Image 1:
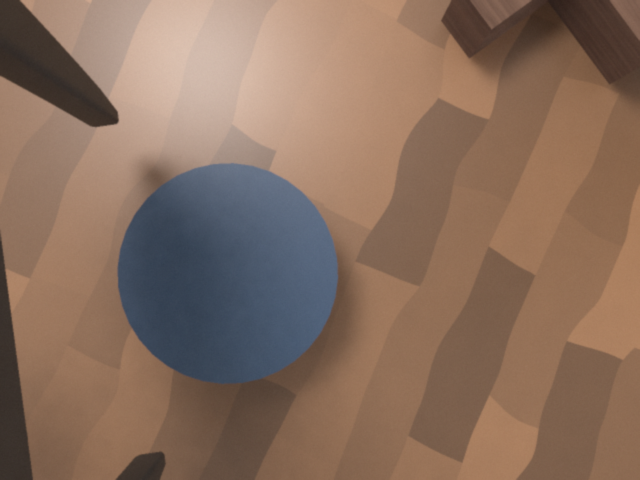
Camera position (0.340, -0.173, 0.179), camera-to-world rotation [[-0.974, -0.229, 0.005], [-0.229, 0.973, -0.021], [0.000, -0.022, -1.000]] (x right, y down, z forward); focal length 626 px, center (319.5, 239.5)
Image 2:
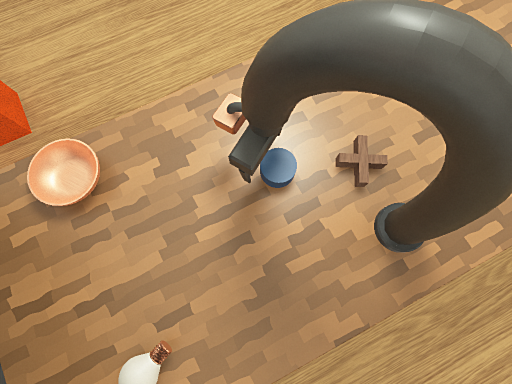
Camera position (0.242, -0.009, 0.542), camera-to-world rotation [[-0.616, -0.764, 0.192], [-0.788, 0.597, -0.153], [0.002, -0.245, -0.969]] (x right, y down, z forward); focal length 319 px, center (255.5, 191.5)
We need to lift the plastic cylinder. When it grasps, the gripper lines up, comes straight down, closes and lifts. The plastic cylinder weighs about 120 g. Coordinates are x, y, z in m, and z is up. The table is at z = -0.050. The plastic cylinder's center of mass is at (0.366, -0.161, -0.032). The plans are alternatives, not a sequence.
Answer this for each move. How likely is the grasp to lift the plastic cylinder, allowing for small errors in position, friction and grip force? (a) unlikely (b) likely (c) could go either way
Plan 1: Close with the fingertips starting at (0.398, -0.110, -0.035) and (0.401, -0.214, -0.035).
a
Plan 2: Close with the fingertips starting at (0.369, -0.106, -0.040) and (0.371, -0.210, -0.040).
b
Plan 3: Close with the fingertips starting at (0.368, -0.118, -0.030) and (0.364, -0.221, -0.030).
b
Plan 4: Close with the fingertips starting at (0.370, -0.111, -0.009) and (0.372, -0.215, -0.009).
a
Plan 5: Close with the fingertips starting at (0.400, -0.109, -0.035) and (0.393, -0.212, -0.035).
a
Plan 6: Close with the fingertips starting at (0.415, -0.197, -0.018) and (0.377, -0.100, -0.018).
a
